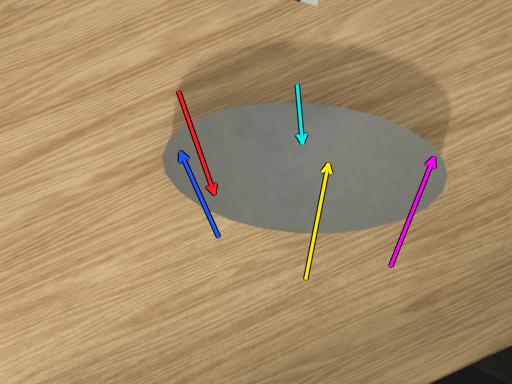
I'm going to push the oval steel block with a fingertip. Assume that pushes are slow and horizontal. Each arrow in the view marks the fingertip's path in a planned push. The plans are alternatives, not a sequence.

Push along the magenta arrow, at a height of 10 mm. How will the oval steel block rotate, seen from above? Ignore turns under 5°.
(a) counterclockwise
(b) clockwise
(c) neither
a

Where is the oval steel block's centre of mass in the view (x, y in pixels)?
[302, 169]

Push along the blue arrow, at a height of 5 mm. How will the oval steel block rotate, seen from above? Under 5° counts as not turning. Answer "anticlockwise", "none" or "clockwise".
clockwise
